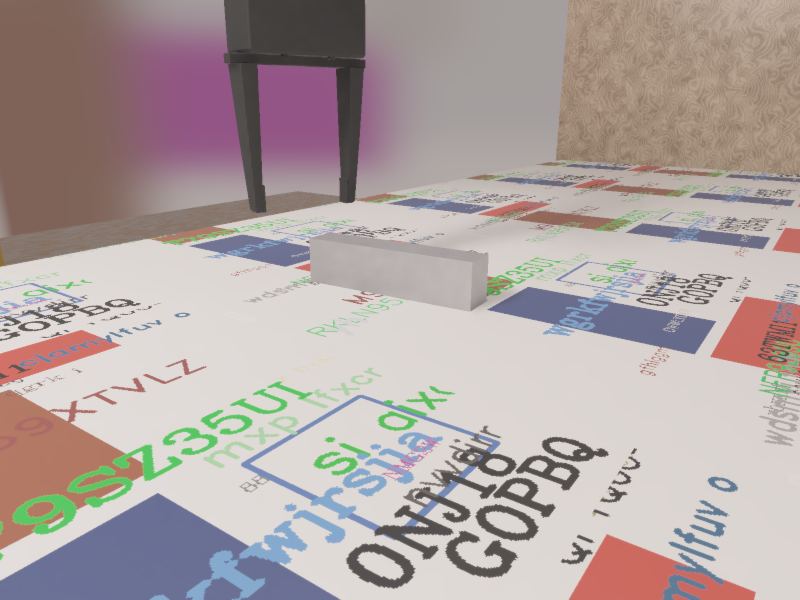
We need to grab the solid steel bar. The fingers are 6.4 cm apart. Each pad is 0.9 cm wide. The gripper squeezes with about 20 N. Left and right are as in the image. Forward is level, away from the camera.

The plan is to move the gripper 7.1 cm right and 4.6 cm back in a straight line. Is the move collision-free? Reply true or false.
true
